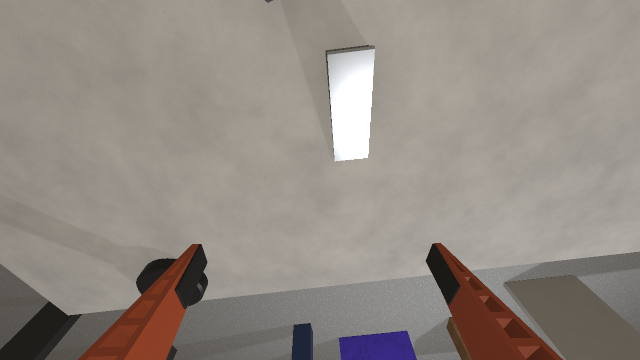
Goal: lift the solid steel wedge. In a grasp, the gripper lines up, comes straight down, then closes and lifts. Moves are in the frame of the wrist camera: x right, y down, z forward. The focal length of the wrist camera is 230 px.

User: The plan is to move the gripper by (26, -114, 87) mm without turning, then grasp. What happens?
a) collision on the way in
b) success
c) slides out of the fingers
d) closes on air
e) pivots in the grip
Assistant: b
